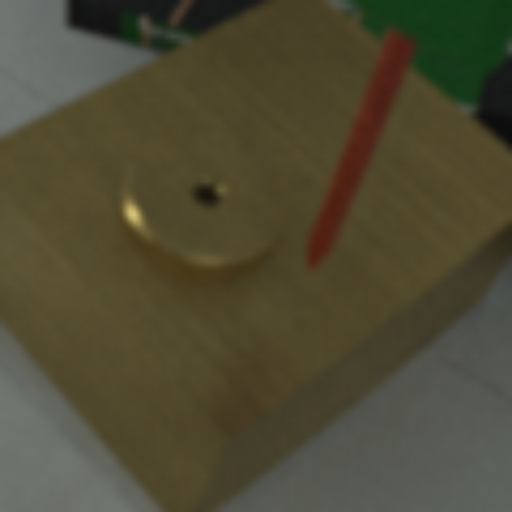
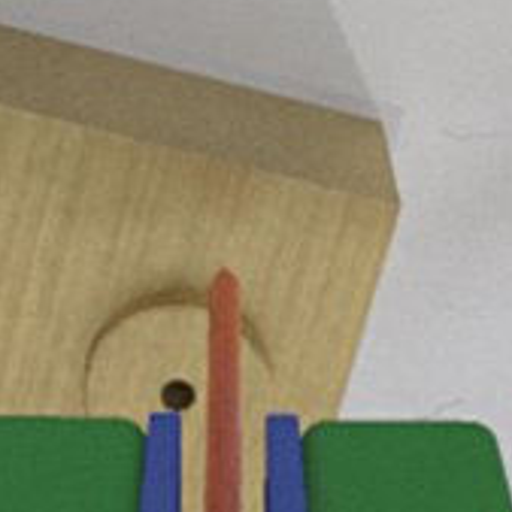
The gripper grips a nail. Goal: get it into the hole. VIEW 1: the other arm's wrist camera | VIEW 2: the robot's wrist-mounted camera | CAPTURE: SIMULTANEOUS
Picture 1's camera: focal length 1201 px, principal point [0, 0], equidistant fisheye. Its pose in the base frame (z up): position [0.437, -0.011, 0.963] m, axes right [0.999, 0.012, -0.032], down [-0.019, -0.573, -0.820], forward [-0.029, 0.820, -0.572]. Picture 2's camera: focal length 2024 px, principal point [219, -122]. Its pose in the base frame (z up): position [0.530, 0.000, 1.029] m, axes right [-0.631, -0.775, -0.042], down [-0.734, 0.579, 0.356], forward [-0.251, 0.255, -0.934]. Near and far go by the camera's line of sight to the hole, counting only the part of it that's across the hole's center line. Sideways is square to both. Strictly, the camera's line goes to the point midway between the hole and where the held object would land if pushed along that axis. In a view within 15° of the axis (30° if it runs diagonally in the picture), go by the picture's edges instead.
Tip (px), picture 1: [309, 270]
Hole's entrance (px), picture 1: [207, 193]
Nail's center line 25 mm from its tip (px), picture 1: [385, 82]
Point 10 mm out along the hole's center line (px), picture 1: [226, 126]
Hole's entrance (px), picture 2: [177, 396]
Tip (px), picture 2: [225, 268]
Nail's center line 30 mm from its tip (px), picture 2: [223, 441]
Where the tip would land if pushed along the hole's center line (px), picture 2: [225, 252]
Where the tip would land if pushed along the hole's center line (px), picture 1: [300, 291]
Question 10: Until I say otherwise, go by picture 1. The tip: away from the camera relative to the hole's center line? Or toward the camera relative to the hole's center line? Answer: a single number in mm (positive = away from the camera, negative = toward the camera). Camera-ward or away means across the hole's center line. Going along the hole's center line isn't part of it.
-7.7
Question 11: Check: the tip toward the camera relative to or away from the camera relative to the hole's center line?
Toward
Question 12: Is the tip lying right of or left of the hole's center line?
Right
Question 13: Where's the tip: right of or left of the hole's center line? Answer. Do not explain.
Right
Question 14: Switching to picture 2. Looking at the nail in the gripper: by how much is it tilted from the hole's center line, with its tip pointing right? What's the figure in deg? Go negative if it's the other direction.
0
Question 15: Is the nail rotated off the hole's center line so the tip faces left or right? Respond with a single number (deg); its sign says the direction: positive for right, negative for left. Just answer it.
0
